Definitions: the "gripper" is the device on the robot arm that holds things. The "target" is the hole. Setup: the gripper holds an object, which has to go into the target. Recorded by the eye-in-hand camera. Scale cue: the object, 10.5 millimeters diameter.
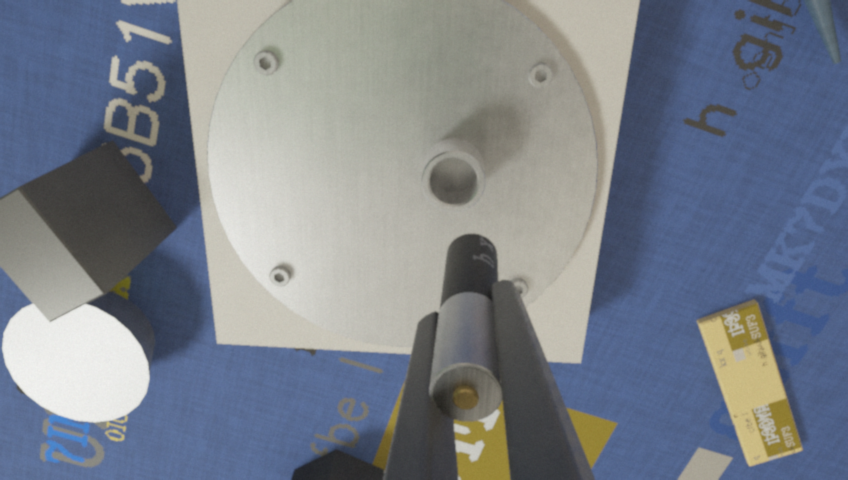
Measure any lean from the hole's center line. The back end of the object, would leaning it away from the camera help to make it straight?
No
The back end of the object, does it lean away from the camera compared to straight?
Yes
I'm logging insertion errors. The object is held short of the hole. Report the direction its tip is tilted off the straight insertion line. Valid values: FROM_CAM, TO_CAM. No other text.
TO_CAM
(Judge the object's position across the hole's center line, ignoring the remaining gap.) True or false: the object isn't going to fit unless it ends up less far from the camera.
True
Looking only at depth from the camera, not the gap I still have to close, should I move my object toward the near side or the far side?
Toward the near side.
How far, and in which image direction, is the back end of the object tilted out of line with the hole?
3° to the left
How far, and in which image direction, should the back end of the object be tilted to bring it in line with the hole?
3° to the right
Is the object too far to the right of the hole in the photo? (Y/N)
Y
